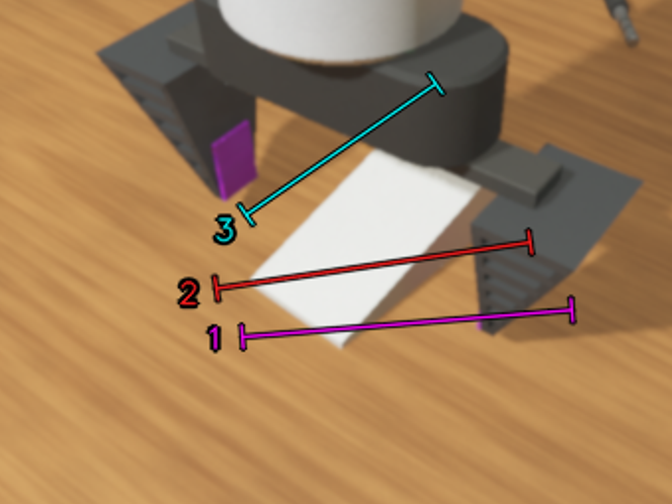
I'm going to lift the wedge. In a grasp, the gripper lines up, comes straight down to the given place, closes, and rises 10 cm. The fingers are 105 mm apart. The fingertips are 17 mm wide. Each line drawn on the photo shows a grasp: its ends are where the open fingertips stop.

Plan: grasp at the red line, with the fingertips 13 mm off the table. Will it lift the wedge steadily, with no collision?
No
